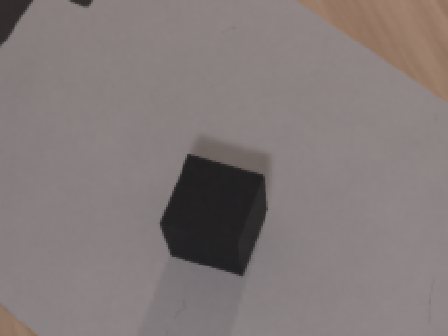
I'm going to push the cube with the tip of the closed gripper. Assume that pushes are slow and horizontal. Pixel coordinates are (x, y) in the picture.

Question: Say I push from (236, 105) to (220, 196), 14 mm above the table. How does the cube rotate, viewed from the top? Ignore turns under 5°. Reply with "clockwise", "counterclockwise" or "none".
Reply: none
